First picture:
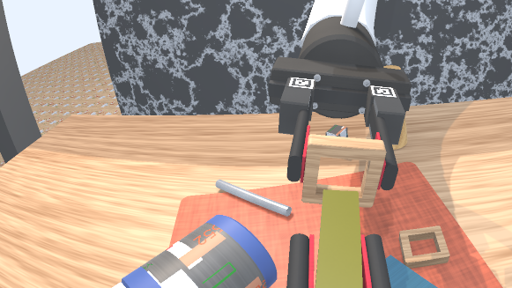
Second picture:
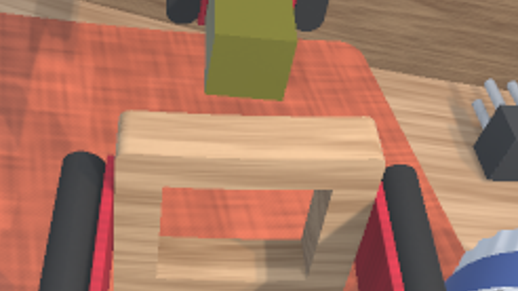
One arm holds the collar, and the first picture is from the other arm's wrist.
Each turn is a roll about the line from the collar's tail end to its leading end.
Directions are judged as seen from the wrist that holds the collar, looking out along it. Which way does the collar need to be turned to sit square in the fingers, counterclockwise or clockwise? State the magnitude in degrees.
0 deg
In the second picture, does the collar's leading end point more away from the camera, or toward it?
Away
